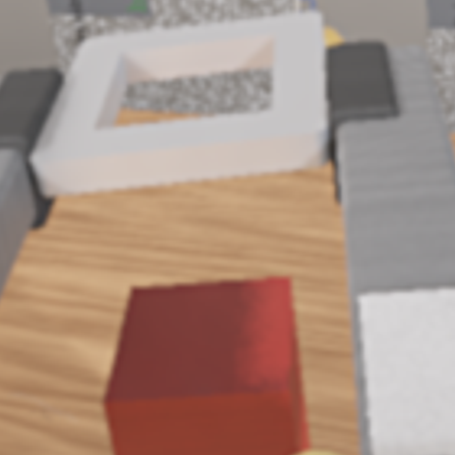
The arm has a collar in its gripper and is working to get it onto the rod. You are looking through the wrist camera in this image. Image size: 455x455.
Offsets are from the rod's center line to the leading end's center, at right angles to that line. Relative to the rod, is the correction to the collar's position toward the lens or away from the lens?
Toward the lens
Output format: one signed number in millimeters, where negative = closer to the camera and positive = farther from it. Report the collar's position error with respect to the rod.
20.1
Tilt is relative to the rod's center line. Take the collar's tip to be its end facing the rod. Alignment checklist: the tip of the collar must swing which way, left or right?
left
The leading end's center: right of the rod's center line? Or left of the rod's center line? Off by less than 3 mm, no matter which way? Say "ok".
right
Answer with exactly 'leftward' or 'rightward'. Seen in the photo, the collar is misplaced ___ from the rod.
rightward
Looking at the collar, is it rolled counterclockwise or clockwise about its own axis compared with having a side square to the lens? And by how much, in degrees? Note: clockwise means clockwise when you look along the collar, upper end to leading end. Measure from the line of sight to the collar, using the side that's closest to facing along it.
10.2 degrees clockwise
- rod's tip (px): [203, 334]
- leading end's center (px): [196, 111]
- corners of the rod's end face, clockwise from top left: [130, 286], [291, 275], [289, 390], [102, 402]
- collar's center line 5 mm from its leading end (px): [190, 79]
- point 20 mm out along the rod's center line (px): [182, 203]
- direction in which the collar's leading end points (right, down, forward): [0.14, 0.90, 0.41]
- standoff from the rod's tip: 22.2 mm
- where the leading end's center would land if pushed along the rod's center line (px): [216, 243]
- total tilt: 2.6 degrees
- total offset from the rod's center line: 20.5 mm
